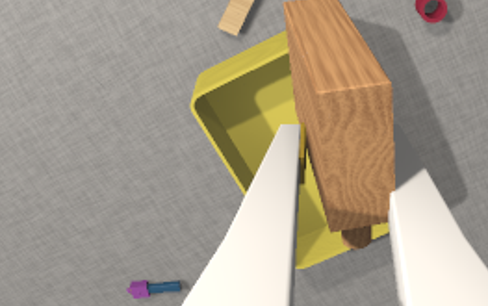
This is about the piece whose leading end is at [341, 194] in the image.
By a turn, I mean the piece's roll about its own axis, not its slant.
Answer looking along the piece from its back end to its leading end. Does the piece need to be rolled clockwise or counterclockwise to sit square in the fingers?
Clockwise

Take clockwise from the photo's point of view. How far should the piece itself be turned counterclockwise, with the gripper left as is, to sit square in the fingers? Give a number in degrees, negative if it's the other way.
-10

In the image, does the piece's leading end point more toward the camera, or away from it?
Away
